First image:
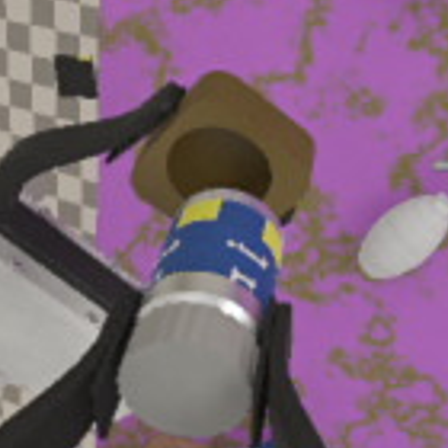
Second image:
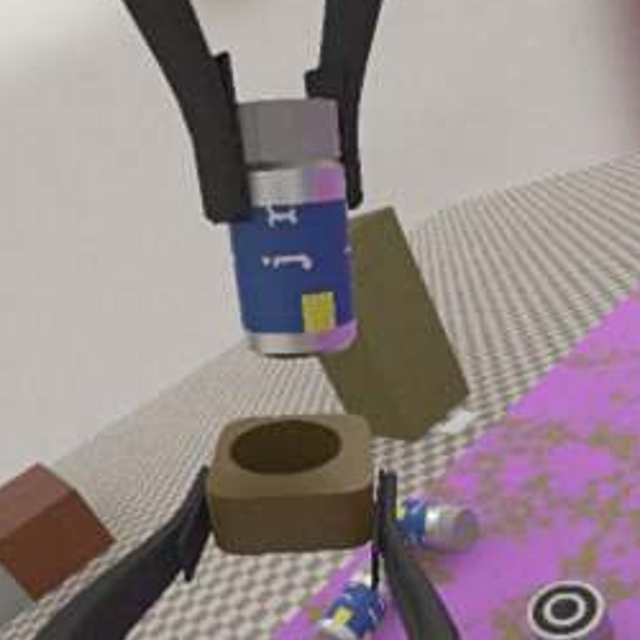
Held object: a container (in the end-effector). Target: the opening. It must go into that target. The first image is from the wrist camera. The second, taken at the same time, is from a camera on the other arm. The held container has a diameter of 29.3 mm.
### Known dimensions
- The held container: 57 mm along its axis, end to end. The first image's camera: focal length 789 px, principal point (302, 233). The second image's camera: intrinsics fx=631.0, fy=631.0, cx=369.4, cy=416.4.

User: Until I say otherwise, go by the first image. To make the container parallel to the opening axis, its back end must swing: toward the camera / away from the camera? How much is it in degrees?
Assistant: away, 6 deg
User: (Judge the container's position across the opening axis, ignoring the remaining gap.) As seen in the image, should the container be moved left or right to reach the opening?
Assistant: Left
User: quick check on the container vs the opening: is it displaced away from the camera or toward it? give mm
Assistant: toward the camera, 3 mm
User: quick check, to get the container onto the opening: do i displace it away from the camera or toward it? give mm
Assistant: away from the camera, 3 mm
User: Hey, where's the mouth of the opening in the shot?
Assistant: (218, 172)
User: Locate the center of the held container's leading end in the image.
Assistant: (228, 232)
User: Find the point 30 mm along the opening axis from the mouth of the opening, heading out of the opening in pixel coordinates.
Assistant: (197, 238)
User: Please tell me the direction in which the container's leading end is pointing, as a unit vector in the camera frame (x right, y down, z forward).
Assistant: [0.08, -0.56, 0.82]
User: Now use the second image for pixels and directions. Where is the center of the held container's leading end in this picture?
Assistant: (301, 345)
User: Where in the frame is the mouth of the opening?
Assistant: (286, 445)
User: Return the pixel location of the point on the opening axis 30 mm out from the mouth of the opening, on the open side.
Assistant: (277, 342)
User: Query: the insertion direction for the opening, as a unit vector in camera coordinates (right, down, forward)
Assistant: [0.02, 0.89, 0.45]
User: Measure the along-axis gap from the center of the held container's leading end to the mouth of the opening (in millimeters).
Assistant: 27 mm
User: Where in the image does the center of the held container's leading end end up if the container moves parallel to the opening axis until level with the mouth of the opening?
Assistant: (307, 435)
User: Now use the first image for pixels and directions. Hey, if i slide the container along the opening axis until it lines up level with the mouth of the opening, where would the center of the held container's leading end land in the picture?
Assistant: (245, 173)
